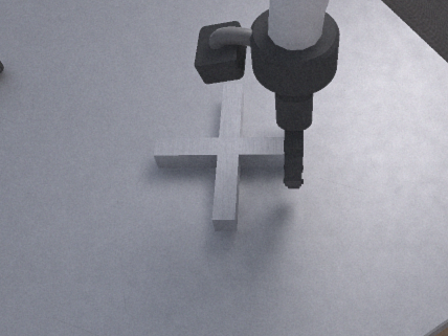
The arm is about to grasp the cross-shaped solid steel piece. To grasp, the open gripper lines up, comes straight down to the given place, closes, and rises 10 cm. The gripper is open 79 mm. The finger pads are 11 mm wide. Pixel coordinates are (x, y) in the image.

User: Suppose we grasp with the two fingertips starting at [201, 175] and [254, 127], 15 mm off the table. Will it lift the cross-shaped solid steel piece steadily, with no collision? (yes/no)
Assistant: yes
